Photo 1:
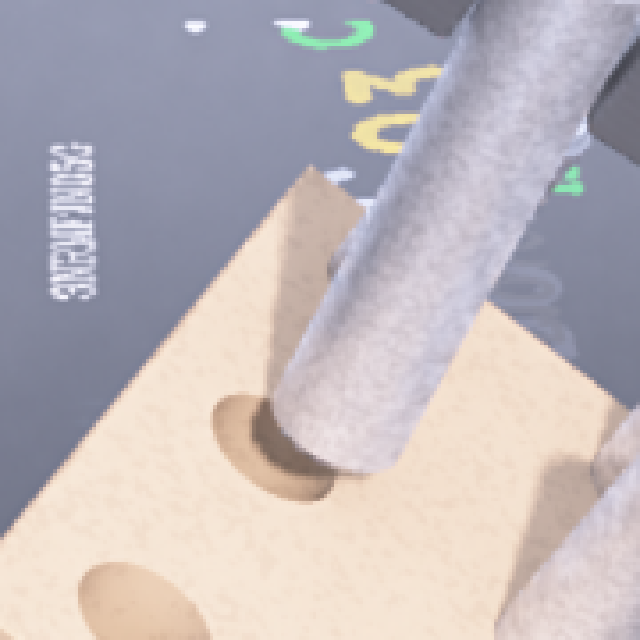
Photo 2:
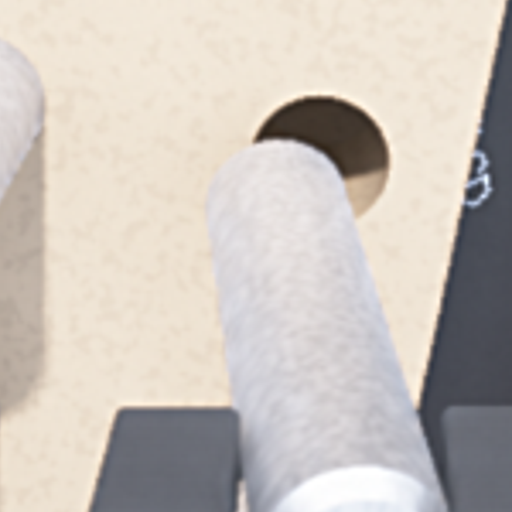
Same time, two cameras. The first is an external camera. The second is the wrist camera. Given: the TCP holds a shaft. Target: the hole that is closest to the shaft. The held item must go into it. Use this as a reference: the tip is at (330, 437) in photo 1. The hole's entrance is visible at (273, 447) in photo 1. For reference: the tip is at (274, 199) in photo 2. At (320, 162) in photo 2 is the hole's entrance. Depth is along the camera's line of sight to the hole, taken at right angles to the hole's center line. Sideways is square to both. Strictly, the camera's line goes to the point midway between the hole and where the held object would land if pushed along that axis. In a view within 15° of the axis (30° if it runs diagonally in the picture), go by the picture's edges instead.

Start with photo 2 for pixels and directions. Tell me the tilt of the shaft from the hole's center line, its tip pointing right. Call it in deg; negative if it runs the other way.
-8
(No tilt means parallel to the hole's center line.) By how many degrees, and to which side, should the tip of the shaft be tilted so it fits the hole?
8° to the right
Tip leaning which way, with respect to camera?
Toward the camera.
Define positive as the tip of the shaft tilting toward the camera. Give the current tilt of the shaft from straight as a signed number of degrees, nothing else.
6
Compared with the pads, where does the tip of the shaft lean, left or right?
Left
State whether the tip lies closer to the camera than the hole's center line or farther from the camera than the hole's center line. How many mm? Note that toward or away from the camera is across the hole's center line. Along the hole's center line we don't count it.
Farther, 3.8 mm
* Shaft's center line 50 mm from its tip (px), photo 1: (527, 68)
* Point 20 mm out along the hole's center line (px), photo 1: (368, 326)
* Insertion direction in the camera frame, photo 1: [-0.54, 0.62, 0.56]
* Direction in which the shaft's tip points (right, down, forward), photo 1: [-0.44, 0.75, 0.50]
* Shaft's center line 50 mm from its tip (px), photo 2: (332, 453)
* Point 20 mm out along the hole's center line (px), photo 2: (317, 224)
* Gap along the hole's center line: 2.7 mm
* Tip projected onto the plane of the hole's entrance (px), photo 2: (275, 191)
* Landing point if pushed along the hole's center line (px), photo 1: (317, 453)
